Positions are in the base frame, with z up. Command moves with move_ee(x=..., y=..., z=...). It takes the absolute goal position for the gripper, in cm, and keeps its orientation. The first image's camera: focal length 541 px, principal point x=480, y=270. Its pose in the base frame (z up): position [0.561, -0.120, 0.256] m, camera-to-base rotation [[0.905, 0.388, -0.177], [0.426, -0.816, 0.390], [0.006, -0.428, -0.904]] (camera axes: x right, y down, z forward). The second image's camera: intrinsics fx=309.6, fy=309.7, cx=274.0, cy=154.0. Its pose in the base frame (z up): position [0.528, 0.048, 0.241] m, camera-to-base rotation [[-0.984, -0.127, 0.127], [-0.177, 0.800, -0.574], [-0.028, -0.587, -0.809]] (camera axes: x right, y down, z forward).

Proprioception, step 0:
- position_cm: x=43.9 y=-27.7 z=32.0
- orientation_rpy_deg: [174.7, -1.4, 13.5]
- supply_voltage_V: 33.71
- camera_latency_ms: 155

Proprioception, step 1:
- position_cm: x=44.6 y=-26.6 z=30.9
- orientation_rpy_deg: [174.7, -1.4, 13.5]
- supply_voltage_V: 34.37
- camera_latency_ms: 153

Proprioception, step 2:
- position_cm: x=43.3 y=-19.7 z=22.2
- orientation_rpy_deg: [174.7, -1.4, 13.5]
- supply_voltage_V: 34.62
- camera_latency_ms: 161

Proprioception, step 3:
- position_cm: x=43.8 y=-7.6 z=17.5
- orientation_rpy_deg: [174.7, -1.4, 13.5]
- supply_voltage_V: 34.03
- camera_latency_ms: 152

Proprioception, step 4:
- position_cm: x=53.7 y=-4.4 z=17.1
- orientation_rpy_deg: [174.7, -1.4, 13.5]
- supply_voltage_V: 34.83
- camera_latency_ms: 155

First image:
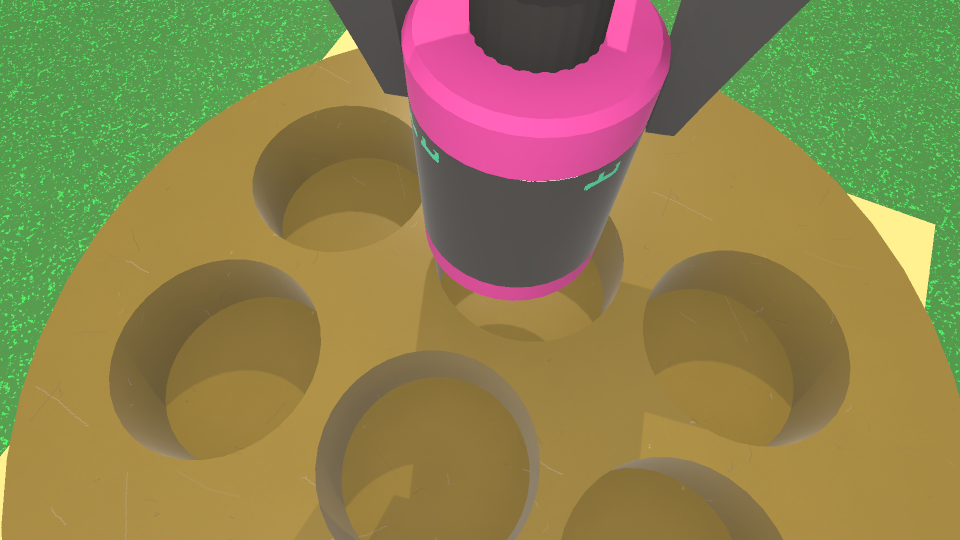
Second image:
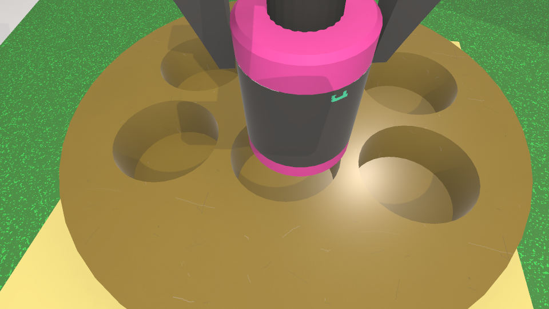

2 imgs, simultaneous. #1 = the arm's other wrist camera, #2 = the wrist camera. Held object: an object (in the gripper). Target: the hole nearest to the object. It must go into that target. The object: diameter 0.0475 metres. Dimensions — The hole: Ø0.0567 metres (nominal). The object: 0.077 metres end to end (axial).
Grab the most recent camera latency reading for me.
155 ms
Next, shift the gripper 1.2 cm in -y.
move_ee(x=53.7, y=-5.6, z=17.1)
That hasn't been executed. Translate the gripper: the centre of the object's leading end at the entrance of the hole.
move_ee(x=54.3, y=-4.2, z=15.8)
